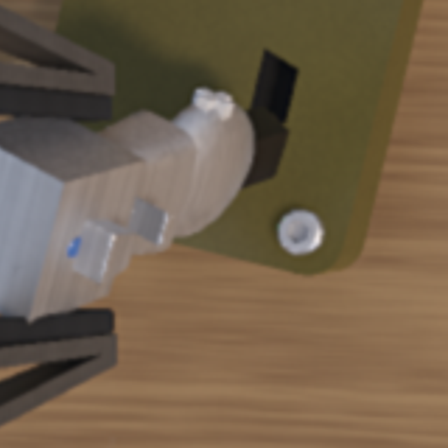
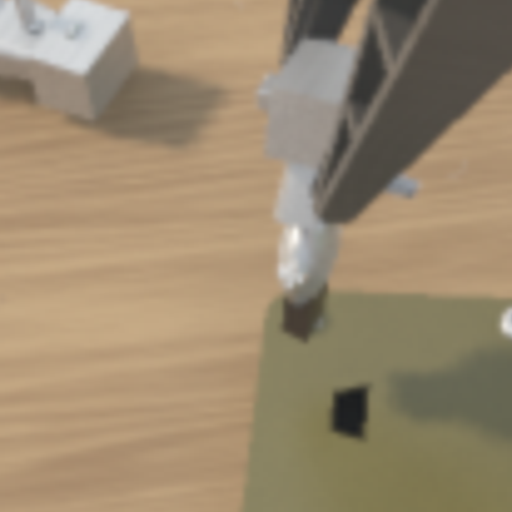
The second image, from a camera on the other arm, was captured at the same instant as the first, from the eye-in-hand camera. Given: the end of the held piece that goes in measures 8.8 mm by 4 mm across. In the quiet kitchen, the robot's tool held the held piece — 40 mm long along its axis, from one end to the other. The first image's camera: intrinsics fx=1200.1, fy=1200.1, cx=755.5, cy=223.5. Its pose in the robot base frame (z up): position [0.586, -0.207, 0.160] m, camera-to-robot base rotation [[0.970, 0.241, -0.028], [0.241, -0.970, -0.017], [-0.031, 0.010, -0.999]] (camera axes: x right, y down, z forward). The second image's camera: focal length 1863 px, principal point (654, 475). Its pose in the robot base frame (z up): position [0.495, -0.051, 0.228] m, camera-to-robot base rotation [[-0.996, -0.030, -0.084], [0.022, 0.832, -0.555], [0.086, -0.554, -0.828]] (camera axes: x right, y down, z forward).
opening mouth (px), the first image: (273, 91)
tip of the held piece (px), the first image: (269, 146)
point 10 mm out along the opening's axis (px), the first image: (237, 82)
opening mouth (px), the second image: (349, 411)
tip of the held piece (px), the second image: (302, 323)
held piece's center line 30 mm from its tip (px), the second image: (321, 137)
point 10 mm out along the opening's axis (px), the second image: (345, 369)
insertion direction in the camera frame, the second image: [-0.09, 0.55, 0.83]
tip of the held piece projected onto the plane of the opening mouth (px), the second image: (307, 374)
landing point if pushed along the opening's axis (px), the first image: (310, 151)
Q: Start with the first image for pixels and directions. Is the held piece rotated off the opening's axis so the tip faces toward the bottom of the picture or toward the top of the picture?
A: up
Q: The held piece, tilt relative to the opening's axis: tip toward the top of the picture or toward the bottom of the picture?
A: up
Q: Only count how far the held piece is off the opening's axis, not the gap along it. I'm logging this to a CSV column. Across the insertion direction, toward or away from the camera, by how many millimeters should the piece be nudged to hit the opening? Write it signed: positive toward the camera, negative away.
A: -6.0
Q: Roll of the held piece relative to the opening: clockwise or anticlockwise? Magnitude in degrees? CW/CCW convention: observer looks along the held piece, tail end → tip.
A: clockwise, 12 degrees
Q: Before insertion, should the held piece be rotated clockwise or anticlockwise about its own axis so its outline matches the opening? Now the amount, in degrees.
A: anticlockwise, 12 degrees
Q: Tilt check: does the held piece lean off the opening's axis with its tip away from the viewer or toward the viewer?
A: toward
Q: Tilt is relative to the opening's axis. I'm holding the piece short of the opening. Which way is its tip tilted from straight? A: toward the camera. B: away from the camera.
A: A
